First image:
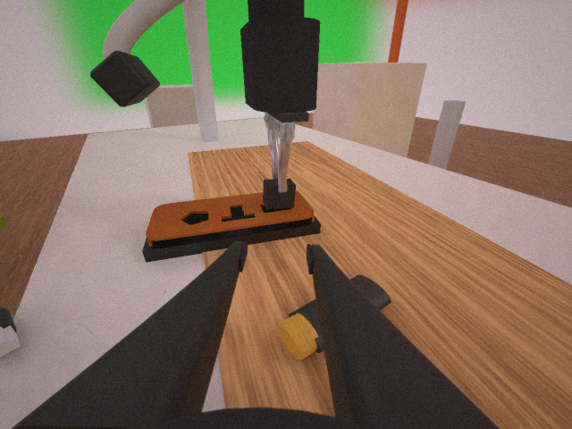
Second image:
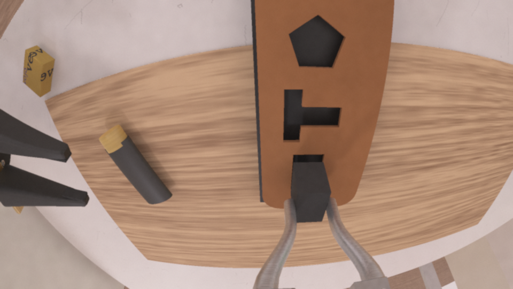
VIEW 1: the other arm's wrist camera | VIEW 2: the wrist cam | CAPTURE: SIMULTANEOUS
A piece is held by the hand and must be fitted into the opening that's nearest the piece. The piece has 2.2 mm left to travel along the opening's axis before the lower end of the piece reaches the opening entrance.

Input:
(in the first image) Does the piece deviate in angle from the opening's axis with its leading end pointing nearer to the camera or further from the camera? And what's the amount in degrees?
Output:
nearer, 1°

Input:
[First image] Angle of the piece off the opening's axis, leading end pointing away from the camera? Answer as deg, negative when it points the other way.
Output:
-1

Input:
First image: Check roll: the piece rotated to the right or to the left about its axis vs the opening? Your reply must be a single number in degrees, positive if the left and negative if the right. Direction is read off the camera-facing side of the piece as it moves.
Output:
0

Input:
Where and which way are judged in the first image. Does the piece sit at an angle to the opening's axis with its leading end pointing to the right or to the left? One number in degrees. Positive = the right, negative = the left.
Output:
-4

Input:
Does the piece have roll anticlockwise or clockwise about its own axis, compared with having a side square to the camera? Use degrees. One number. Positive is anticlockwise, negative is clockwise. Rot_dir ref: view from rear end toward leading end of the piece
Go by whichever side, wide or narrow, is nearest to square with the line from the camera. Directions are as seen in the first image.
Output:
16

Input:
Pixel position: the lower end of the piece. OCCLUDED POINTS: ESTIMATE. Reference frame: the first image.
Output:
(278, 204)

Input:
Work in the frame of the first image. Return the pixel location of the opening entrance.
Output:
(275, 206)

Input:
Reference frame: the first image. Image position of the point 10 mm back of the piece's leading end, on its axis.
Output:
(278, 196)

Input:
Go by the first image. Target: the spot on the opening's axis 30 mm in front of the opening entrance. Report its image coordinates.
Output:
(275, 180)

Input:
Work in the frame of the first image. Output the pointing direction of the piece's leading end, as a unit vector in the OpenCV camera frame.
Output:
[-0.07, 0.88, 0.46]

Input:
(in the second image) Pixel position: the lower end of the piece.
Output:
(306, 177)

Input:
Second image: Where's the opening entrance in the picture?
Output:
(306, 172)

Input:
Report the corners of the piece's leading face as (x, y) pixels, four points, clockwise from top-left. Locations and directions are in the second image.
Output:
(294, 162), (322, 162), (316, 191), (291, 191)

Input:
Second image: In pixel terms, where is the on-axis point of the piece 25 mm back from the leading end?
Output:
(310, 208)

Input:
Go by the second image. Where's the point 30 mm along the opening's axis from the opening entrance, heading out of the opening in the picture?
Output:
(313, 207)

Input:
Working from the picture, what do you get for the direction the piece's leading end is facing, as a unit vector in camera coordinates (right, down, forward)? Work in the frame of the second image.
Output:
[0.03, -0.62, 0.78]

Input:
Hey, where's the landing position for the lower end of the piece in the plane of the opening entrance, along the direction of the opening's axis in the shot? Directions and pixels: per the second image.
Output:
(305, 175)

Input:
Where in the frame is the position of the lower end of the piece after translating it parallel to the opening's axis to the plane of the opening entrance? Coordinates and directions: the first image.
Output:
(278, 206)
